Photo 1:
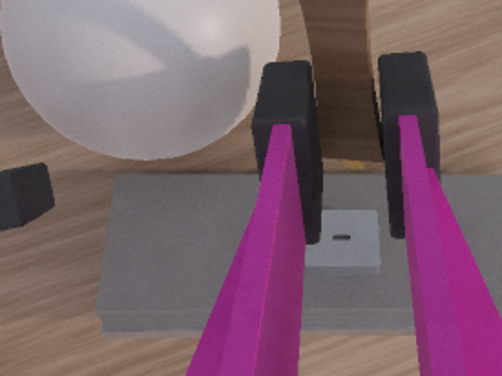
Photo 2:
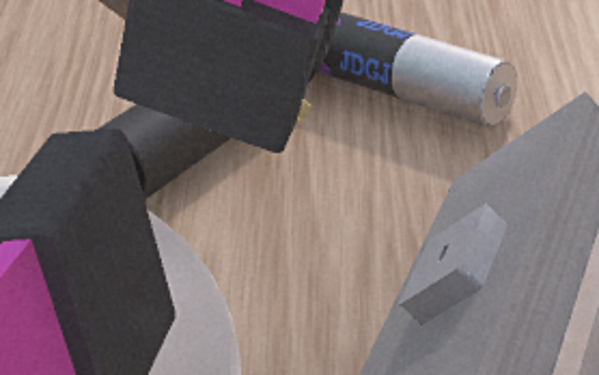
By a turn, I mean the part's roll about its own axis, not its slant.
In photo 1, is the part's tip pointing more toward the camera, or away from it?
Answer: Away
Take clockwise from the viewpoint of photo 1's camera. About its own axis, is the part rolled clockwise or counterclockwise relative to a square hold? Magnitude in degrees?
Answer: 10° clockwise
